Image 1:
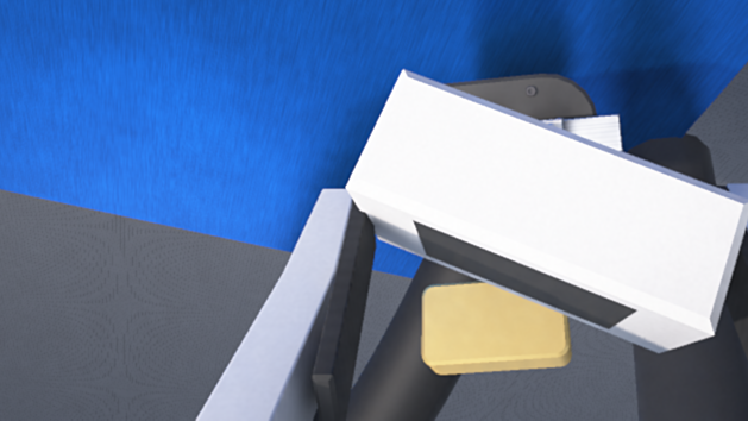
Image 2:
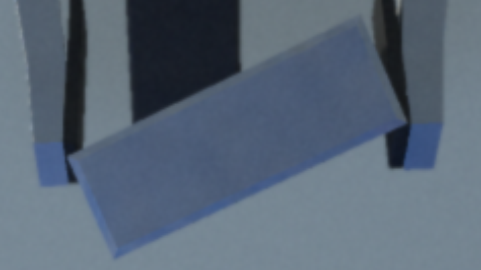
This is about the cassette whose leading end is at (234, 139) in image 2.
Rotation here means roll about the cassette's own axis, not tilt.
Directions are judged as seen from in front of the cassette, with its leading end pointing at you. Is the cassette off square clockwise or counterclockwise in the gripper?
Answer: Counterclockwise
